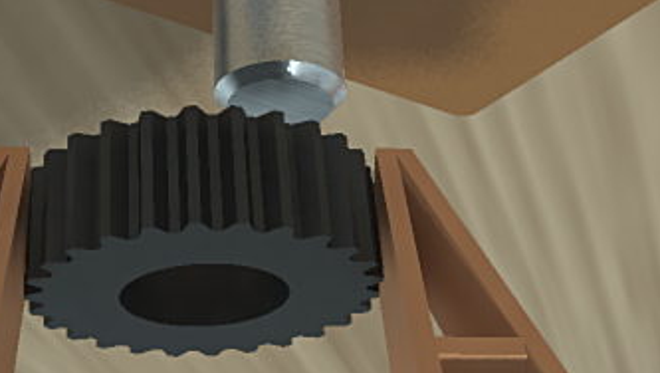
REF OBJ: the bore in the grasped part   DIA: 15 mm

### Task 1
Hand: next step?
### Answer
Tilt the grasped part's tail end 2° left, pivoting on its leading end. Move the grasped part 7.7 mm right and 1.1 mm to the far side. Then push it straight on.

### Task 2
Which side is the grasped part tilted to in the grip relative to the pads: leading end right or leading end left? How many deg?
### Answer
Left, 2°

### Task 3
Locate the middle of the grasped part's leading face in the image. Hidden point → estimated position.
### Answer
(199,186)

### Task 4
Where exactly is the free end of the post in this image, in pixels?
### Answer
(280,105)

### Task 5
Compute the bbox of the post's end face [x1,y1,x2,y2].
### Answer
[226, 78, 333, 131]

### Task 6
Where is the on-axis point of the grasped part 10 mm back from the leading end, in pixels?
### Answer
(204,293)

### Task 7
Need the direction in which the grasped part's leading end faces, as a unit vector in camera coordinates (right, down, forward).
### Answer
[-0.03, -0.79, 0.61]

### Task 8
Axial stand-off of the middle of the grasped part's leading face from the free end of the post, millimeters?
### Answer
8.9 mm

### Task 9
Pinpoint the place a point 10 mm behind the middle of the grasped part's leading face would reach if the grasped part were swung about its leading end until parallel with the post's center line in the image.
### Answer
(199,292)

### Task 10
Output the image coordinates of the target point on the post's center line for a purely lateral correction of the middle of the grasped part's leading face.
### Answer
(283,191)

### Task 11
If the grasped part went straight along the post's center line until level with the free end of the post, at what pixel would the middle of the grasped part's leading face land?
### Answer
(200,101)
